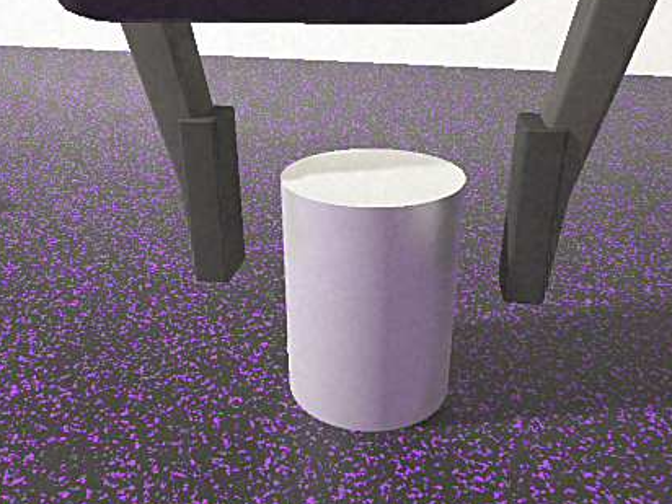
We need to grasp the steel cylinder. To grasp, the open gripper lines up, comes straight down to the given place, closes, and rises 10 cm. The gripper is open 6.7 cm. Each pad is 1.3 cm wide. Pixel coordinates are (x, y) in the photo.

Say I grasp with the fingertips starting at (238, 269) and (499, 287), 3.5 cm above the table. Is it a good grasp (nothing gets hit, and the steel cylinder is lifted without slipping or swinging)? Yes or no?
Yes
